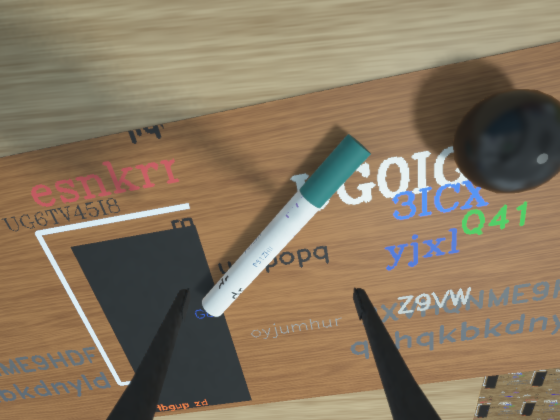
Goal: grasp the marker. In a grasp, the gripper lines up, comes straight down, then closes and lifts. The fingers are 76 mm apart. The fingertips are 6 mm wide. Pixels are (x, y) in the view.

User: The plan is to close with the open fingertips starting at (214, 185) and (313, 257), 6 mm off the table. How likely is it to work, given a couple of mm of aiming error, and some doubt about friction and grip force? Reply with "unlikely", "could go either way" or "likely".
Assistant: likely
